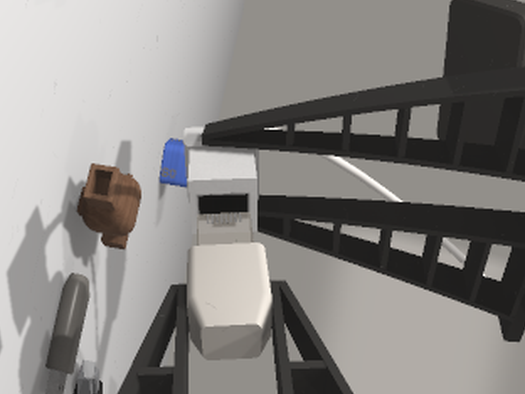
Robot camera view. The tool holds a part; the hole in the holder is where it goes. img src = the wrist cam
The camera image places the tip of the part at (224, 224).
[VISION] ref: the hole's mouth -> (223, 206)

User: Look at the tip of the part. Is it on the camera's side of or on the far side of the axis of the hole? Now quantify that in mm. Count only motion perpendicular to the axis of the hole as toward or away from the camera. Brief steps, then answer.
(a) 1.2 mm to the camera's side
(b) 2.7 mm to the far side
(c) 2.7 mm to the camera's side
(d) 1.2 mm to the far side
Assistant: Tip at (224, 224), hole at (223, 206)
Gap along the axis ≈ 11.4 mm
Pushed straight in, it lands at (223, 197)
Its miss has a component of 9.5 px towards the camera
Scale that way ≈ 3.5 px/mm
Offset = 9.5 / 3.5 = 2.7 mm
Answer: c
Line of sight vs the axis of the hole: 33°
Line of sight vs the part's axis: 35°
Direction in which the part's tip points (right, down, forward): [-0.06, -0.71, 0.70]
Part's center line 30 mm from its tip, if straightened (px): (227, 318)
